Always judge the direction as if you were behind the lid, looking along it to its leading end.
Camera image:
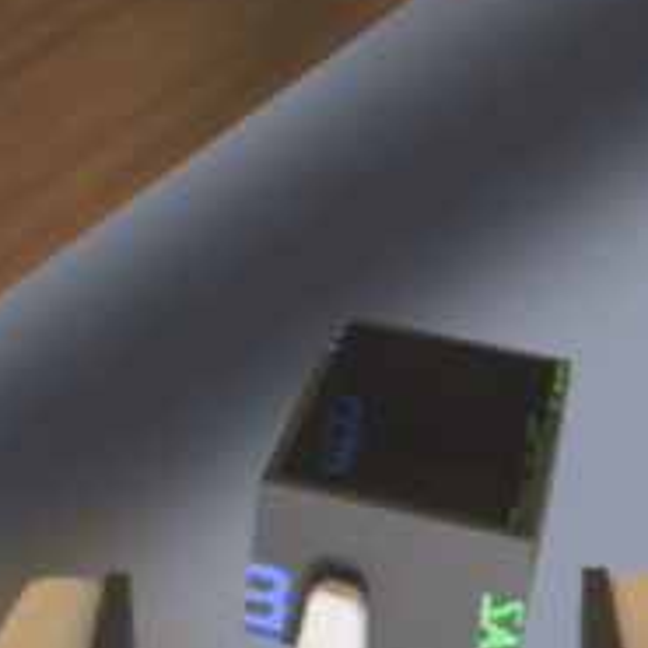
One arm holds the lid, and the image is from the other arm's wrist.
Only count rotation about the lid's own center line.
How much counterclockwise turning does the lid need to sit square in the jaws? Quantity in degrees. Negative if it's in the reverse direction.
9
